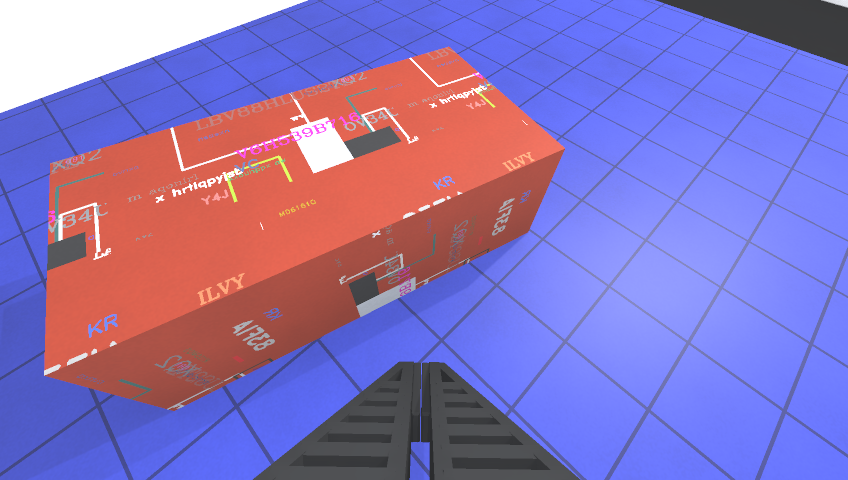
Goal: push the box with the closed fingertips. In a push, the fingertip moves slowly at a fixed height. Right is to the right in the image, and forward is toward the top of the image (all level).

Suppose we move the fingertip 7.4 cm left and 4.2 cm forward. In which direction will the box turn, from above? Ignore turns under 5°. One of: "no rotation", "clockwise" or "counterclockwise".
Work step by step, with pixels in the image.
The push goes from (421, 374) to (195, 240).
In the image, it goes mostly left.
The center of mass is at (330, 203). Projected to the push's height, it's at (336, 221).
The push's line passes below the center of mass.
Pushing left, below the center of mass, turns it clockwise.
Answer: clockwise
